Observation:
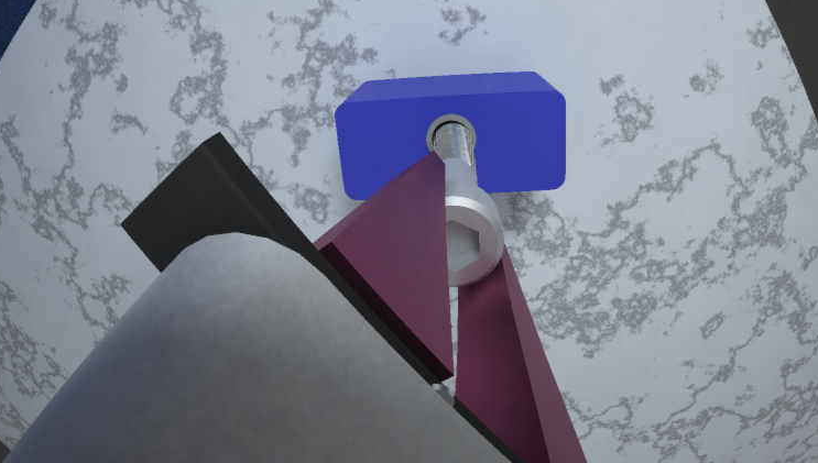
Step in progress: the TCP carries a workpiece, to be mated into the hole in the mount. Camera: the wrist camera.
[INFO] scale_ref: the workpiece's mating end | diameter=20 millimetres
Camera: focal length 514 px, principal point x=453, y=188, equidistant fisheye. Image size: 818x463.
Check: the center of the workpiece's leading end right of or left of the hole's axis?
Right

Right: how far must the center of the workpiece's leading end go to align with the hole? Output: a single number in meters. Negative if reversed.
-0.001

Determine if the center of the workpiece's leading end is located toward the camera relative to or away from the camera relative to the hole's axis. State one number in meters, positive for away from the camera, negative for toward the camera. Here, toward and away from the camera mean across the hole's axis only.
-0.001

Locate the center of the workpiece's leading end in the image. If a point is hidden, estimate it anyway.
x=453, y=141

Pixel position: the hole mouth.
x=451, y=139

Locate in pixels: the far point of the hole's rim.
x=451, y=157

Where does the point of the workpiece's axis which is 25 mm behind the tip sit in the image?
x=453, y=155

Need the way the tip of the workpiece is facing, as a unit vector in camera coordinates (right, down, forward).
[0.00, -0.35, 0.94]

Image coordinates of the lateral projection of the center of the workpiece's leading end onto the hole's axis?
x=451, y=142

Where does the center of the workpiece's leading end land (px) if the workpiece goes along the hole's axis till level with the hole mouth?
x=453, y=138

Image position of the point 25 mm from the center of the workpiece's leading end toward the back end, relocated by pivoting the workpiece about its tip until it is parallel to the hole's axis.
x=453, y=155
